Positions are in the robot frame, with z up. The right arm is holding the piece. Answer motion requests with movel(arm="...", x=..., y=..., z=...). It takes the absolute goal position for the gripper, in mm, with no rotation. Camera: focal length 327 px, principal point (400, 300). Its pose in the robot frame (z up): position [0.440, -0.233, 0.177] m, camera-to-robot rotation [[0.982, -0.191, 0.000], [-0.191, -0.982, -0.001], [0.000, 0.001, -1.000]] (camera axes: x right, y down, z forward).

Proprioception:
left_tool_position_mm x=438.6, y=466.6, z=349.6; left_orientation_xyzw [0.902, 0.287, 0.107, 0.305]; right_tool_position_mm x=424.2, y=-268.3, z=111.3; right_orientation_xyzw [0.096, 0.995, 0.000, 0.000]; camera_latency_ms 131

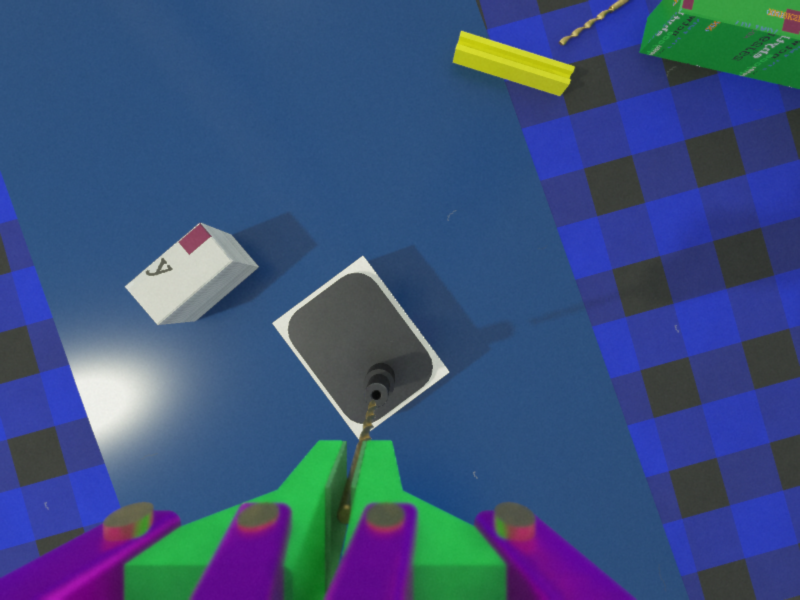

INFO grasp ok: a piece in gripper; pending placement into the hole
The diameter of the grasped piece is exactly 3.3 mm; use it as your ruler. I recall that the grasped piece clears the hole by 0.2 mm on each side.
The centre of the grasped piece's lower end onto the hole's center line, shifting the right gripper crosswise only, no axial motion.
movel(arm="right", x=424.3, y=-268.3, z=111.3)
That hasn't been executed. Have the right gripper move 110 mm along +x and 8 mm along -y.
movel(arm="right", x=534.2, y=-276.3, z=111.3)
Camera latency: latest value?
131 ms
